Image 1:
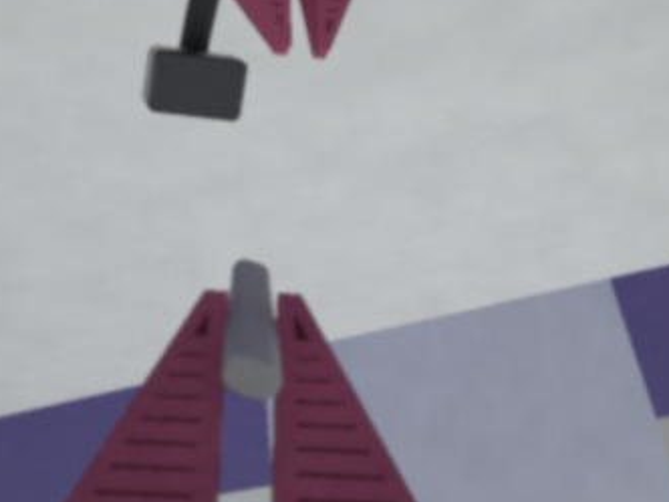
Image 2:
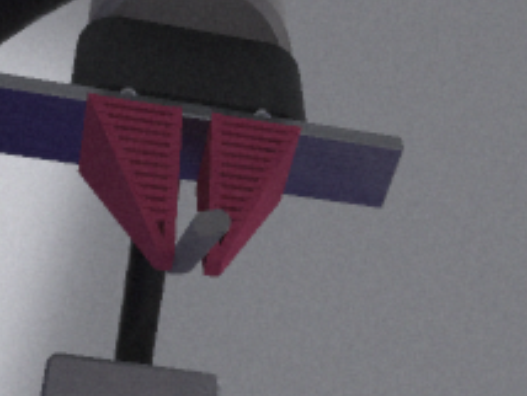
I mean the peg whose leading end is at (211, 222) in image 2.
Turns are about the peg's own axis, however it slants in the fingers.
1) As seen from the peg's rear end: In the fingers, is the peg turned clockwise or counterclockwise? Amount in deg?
clockwise, 16 degrees
